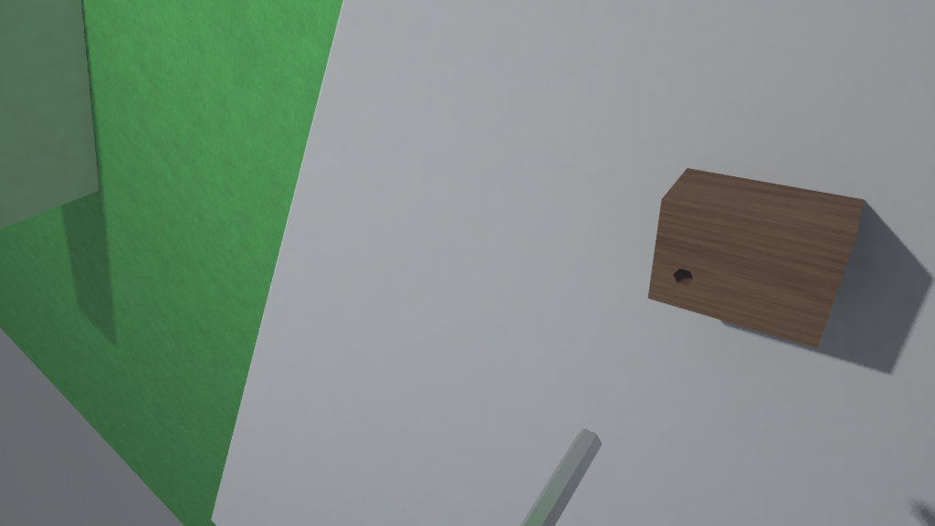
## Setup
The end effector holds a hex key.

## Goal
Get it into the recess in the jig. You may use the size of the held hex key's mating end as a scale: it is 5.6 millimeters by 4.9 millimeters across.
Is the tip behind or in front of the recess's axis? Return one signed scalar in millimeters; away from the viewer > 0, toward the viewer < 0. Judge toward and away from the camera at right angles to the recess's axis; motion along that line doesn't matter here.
3
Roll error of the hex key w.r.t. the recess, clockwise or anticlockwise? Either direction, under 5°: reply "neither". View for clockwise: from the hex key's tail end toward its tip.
neither
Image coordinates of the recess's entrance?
[683, 277]
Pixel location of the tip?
[590, 437]
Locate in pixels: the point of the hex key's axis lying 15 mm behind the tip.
[560, 488]
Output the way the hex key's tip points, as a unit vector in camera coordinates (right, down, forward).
[0.55, -0.47, 0.69]
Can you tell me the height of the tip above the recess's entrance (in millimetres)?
67 mm
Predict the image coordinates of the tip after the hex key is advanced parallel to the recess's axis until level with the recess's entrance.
[682, 285]
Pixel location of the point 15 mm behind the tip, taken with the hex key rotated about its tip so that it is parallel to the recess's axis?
[560, 488]
